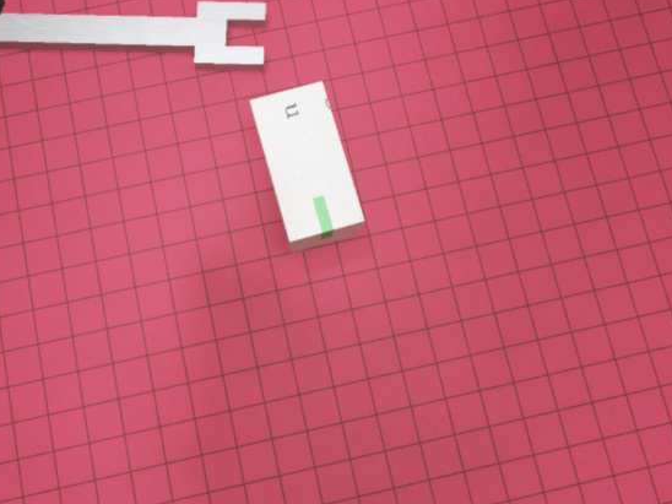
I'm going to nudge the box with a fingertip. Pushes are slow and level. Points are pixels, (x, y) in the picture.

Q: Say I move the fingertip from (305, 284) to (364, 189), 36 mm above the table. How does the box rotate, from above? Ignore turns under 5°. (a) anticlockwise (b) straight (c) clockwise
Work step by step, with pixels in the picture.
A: In the picture, it goes mostly up.
The center of mass is at (306, 171). Projected to the push's height, it's at (306, 164).
The push's line passes right of the center of mass.
Pushing up, right of the center of mass, turns it counterclockwise.
Answer: a
